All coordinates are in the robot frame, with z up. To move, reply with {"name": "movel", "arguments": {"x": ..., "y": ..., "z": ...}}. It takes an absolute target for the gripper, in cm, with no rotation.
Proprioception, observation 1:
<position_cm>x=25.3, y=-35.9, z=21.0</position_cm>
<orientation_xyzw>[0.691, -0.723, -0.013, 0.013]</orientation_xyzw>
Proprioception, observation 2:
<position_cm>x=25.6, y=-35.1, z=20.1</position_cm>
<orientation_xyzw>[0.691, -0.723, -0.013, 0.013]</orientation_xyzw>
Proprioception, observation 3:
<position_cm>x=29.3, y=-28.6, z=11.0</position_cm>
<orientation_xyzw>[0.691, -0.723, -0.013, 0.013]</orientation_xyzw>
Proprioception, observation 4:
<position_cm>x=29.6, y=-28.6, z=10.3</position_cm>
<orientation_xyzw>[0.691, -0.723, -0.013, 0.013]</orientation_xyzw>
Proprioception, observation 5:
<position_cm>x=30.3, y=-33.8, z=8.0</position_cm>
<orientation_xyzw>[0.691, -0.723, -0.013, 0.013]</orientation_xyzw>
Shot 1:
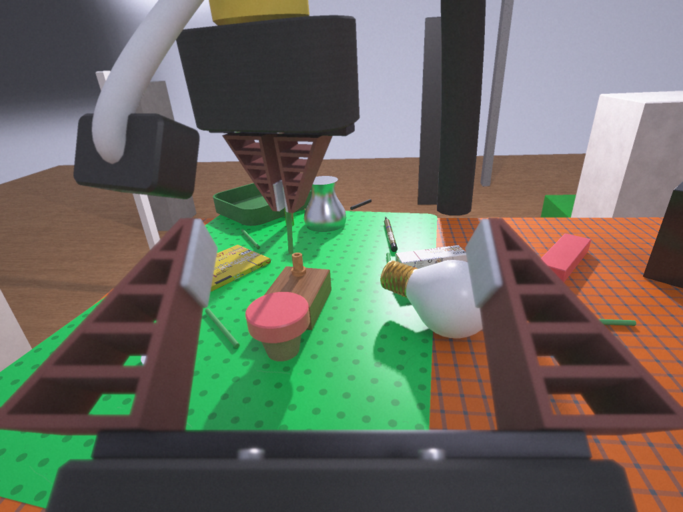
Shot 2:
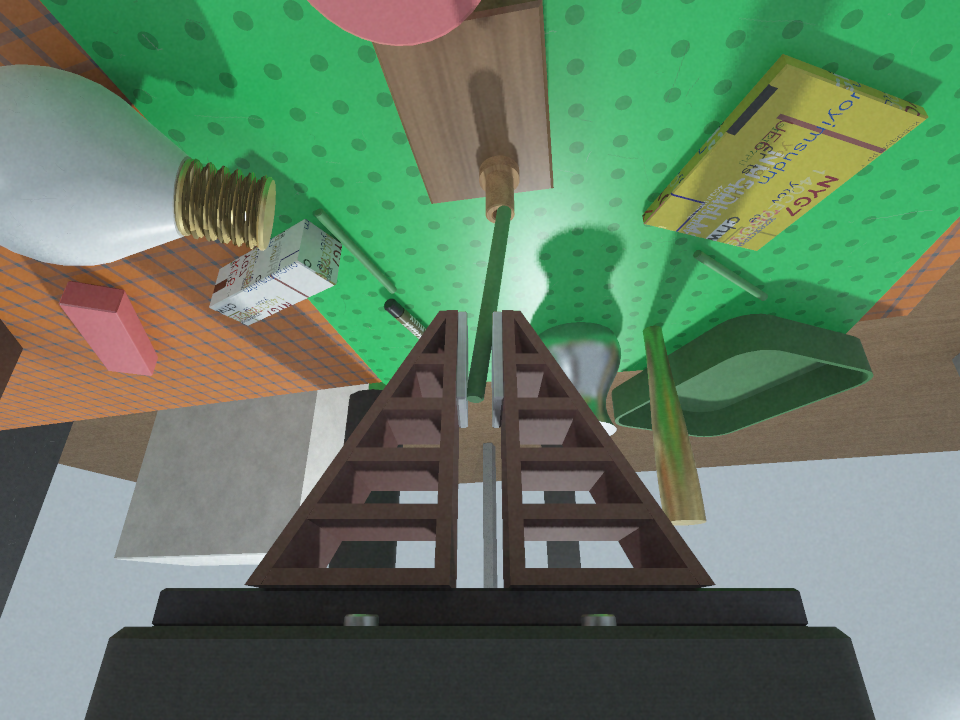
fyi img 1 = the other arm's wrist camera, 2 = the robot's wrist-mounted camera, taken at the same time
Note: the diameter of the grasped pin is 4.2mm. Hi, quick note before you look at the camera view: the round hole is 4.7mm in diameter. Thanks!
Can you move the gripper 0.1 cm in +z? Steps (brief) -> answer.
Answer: Now at x=30.3, y=-33.8, z=8.0
Move by x=0.0, y=0.0, z=0.1
x: 30.3 + 0.0 = 30.3
y: -33.8 + 0.0 = -33.8
z: 8.0 + 0.1 = 8.1
Final answer: {"name": "movel", "arguments": {"x": 30.3, "y": -33.8, "z": 8.1}}

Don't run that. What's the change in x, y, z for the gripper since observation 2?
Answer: x=4.7, y=1.3, z=-12.1

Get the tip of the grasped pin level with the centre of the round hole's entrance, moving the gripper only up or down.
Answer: {"name": "movel", "arguments": {"x": 30.3, "y": -33.8, "z": 7.5}}
